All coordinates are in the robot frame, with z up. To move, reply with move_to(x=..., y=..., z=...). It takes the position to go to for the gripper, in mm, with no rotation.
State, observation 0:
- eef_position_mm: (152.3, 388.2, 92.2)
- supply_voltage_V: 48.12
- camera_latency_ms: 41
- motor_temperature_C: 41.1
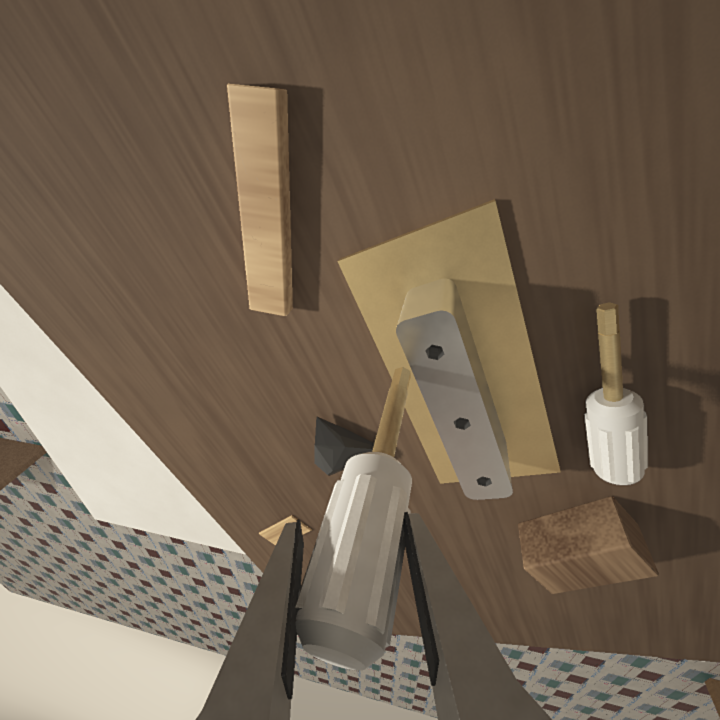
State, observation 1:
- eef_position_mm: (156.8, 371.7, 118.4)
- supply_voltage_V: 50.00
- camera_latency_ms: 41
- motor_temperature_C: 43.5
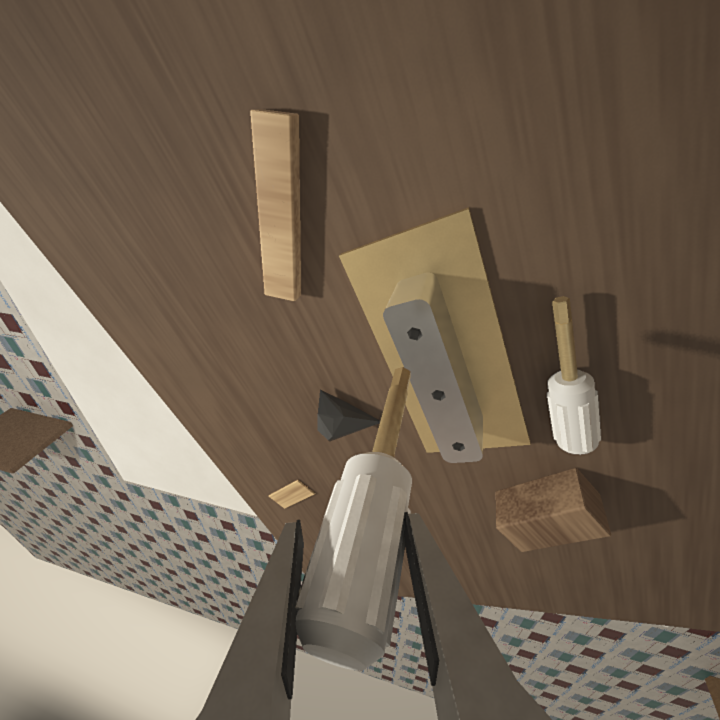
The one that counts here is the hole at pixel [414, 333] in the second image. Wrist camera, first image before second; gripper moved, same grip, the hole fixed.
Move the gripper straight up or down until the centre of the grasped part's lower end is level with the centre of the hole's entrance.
move_to(x=156.8, y=371.7, z=90.7)

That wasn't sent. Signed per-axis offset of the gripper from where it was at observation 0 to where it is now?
(4.5, -16.5, 26.2)

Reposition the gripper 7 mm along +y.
move_to(x=156.8, y=378.7, z=118.4)
